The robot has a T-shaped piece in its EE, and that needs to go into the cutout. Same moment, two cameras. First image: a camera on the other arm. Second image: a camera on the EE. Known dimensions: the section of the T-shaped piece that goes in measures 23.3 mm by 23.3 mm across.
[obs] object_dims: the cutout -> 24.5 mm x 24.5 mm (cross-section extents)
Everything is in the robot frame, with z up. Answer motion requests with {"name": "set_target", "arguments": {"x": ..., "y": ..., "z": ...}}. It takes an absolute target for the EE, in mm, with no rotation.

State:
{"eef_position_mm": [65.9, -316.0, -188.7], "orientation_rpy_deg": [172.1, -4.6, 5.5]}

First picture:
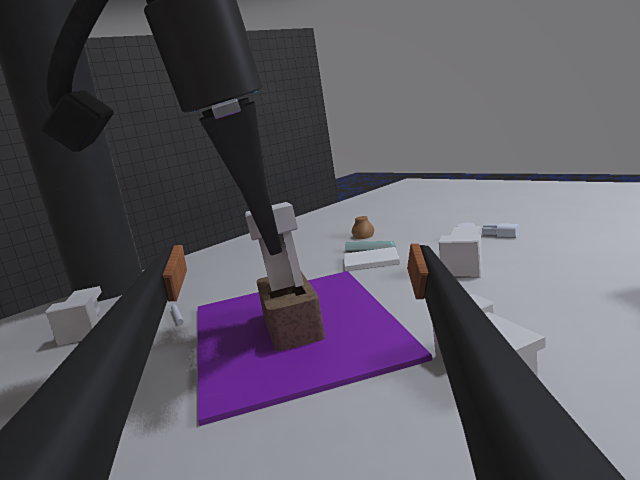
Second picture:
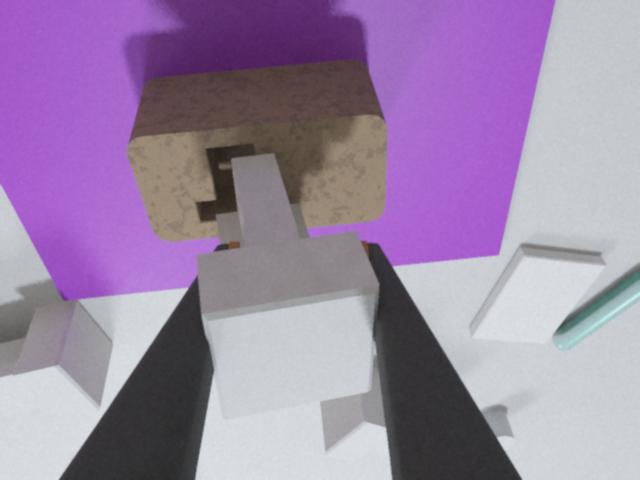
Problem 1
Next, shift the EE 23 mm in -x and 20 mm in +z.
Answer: {"name": "set_target", "arguments": {"x": 42.9, "y": -316.0, "z": -168.7}}
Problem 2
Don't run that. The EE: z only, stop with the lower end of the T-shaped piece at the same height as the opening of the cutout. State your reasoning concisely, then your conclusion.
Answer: Now at [65.9, -316.0, -188.7]
Move by [0.0, 0.0, -2.5]
x: 65.9 + 0.0 = 65.9
y: -316.0 + 0.0 = -316.0
z: -188.7 - 2.5 = -191.2
Answer: {"name": "set_target", "arguments": {"x": 65.9, "y": -316.0, "z": -191.2}}
